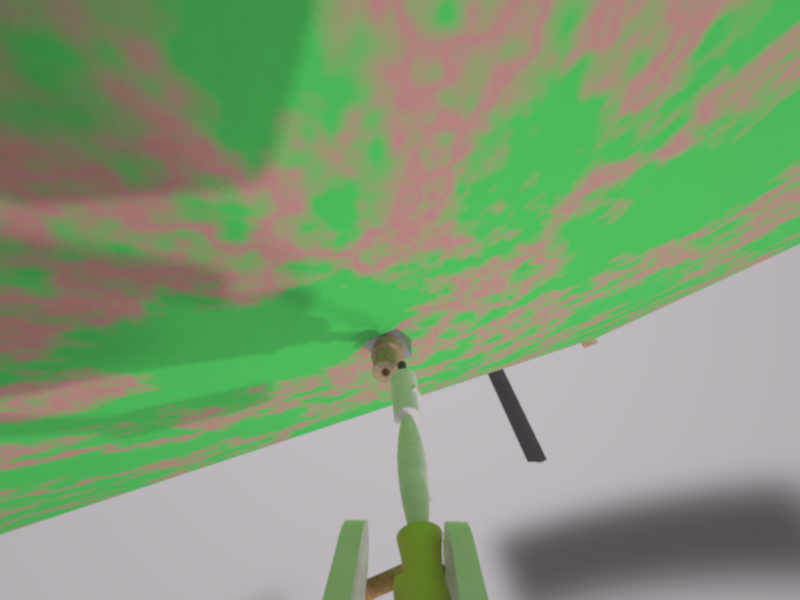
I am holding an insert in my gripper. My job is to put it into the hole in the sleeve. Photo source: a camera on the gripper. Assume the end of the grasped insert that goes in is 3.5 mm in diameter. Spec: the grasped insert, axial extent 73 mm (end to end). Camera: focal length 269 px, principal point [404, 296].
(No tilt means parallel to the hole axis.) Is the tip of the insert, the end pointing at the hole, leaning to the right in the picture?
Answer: No
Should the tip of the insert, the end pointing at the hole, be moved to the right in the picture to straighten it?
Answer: Yes
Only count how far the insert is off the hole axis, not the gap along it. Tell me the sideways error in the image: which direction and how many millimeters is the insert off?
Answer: Right, 6 mm
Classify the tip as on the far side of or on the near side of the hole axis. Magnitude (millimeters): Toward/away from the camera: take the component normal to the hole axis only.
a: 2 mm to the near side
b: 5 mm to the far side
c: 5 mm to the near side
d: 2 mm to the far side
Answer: c
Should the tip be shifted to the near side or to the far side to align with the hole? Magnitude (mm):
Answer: far side, 5 mm
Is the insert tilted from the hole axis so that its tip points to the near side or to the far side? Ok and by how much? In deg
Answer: far side, 1.4°
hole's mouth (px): [385, 372]
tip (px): [401, 364]
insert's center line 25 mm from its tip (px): [406, 406]
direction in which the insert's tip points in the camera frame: [-0.07, -0.31, 0.95]
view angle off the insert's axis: 32.4°
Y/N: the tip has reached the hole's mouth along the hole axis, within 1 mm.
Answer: yes
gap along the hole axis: 0 mm
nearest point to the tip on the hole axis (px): [385, 373]
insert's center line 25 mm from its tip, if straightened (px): [400, 407]
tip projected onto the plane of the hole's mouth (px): [401, 363]
